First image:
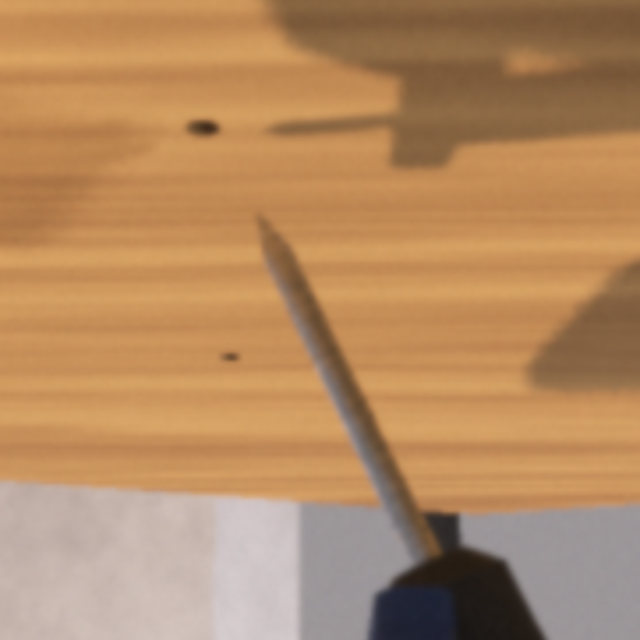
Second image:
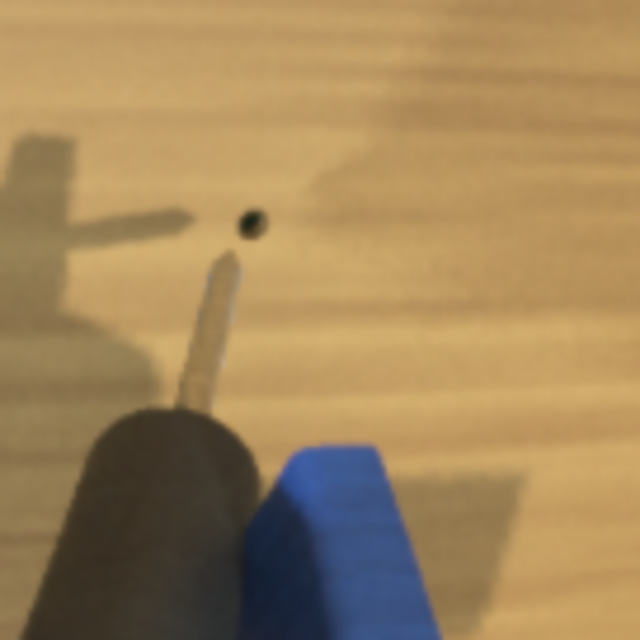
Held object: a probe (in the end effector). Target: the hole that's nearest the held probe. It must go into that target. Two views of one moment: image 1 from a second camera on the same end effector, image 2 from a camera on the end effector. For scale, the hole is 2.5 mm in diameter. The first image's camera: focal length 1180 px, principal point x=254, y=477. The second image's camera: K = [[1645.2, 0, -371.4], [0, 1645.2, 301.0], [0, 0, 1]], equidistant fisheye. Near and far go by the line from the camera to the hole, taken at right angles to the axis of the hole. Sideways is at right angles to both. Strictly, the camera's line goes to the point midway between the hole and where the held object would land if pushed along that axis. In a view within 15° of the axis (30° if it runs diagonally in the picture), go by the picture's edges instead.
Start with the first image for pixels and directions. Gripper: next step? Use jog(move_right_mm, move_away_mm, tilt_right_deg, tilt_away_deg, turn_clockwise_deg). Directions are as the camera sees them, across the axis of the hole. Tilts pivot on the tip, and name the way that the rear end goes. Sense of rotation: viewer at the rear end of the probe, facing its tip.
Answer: jog(-4.0, -0.8, -24, 2, 0)
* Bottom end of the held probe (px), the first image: x=258, y=214
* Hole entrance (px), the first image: x=202, y=128
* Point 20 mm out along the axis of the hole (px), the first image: x=199, y=401
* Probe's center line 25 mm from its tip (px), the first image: x=413, y=532
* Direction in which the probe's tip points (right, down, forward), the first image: [-0.41, -0.89, 0.19]
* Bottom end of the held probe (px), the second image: x=230, y=251
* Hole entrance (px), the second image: x=253, y=224
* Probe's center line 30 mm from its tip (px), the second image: x=169, y=494
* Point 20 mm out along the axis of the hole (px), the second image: x=359, y=365
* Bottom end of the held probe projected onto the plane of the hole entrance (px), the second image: x=202, y=212
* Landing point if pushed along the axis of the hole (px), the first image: x=258, y=134

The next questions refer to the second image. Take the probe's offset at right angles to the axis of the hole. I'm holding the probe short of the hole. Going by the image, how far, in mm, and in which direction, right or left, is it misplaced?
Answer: 2 mm, left

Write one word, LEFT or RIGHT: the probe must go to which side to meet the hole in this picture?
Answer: RIGHT

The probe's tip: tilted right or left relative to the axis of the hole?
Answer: Right
